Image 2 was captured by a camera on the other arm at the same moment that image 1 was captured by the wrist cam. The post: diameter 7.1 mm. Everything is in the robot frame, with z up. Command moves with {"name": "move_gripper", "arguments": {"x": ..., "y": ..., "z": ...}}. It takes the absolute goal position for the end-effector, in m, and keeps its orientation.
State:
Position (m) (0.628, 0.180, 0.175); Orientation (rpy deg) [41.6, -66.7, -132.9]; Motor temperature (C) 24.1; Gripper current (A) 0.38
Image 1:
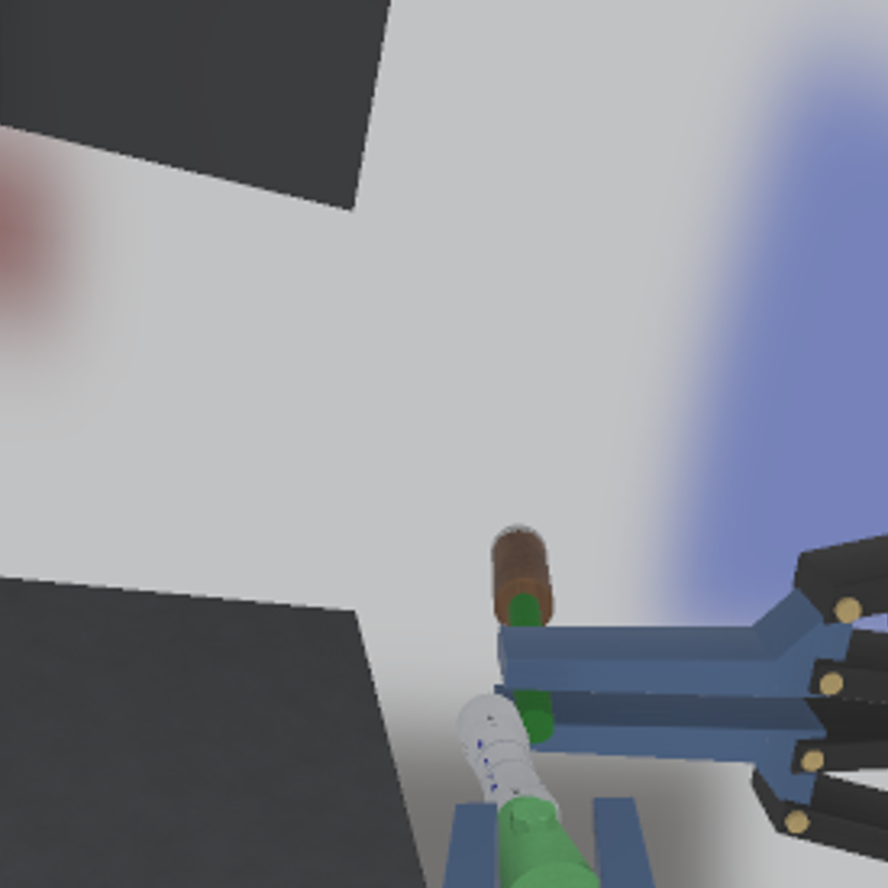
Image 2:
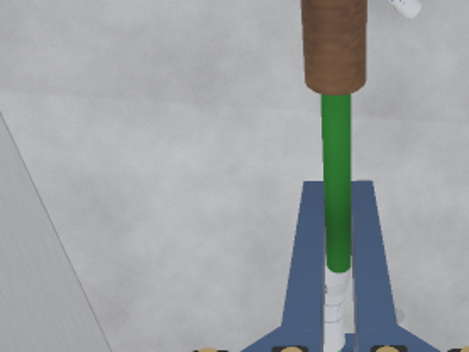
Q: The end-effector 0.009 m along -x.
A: {"name": "move_gripper", "arguments": {"x": 0.619, "y": 0.180, "z": 0.175}}
